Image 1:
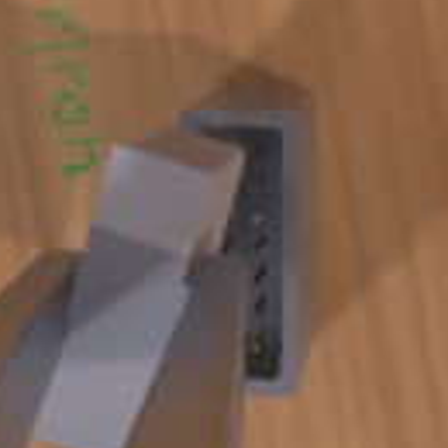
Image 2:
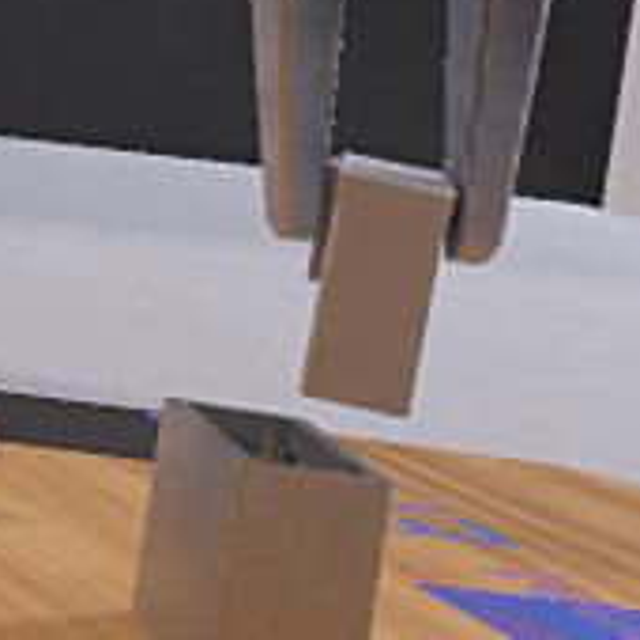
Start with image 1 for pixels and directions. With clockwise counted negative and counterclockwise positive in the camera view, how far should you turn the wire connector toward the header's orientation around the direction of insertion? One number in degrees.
+15.4°

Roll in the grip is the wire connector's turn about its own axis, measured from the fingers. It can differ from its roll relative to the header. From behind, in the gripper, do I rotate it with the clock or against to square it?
against

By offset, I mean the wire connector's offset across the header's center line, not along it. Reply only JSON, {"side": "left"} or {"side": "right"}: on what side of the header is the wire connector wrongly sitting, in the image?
{"side": "left"}

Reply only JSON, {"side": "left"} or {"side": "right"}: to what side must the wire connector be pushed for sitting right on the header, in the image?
{"side": "right"}

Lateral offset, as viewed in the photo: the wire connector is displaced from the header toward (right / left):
Left

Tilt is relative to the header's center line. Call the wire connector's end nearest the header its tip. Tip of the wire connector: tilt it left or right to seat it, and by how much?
Left by 2.0°

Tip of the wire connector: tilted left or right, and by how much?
Right by 2.0°

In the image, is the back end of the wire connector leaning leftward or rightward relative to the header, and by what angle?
Leftward, 2.0°
